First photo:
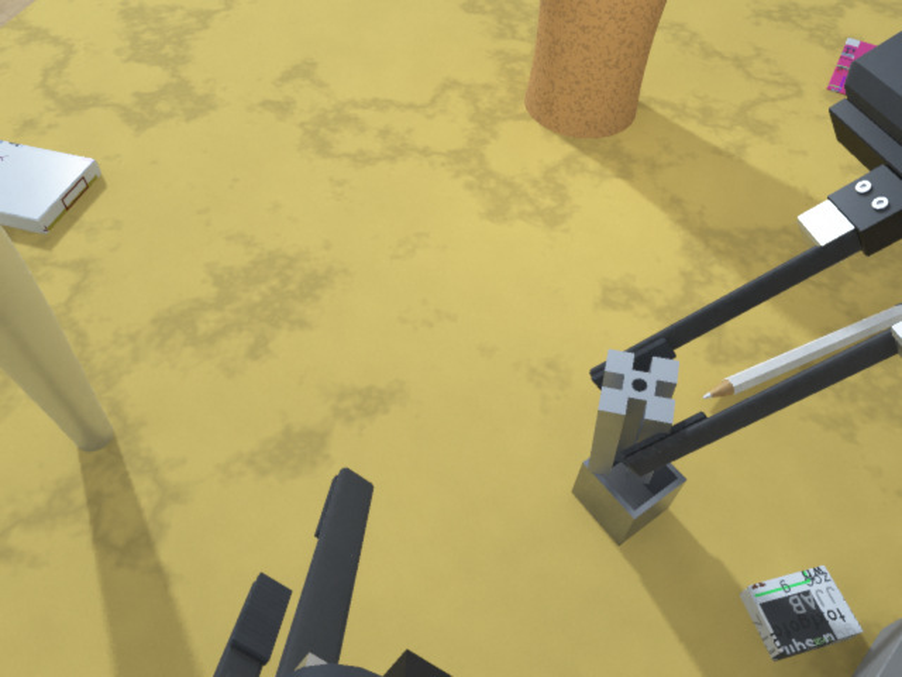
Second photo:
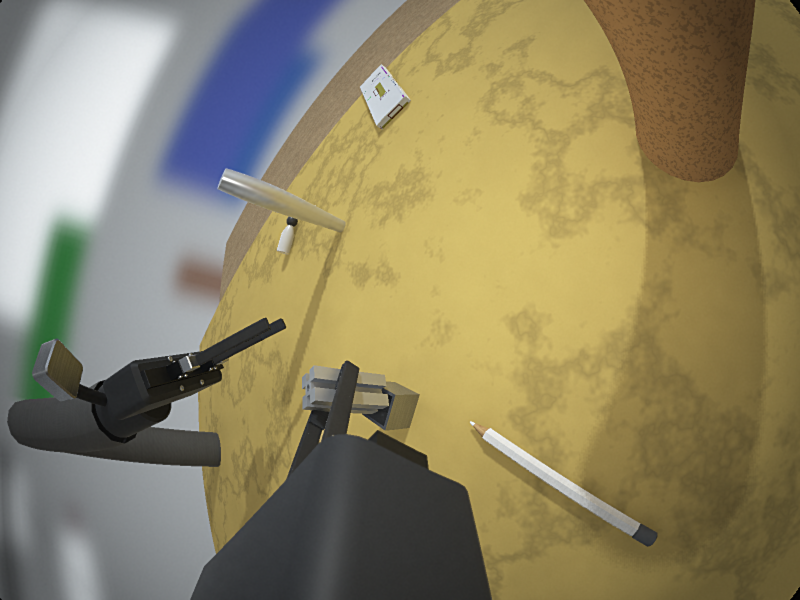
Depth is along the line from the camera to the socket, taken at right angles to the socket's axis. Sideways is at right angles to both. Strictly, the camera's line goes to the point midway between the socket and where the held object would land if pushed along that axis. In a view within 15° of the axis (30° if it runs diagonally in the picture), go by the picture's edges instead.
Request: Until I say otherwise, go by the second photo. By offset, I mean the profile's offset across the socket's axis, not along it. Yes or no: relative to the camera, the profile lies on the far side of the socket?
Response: No

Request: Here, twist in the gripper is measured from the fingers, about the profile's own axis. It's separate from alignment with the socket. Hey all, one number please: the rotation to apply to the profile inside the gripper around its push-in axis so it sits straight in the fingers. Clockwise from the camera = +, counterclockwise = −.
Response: -26°

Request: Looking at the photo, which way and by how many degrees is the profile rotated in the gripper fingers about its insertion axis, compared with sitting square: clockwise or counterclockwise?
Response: clockwise, 26°

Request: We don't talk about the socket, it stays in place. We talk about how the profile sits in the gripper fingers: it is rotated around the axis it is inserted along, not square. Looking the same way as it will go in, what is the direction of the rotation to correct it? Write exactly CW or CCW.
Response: CCW

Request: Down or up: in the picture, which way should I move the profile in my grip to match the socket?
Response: down

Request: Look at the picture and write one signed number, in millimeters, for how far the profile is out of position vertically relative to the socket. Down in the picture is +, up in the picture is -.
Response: -6.6 mm

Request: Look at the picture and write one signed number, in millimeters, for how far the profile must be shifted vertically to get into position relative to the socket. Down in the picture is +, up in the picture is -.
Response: +6.6 mm

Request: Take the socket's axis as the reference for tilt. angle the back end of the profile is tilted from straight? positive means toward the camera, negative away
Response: -9°

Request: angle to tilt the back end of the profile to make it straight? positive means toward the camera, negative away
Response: +9°

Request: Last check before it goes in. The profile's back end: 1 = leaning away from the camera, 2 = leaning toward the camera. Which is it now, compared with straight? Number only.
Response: 1

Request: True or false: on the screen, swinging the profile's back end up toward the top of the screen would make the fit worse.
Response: True

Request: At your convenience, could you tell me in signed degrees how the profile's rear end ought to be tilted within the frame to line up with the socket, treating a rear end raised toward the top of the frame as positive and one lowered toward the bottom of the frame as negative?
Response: -4°

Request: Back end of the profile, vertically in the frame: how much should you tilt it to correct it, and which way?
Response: 4°, down
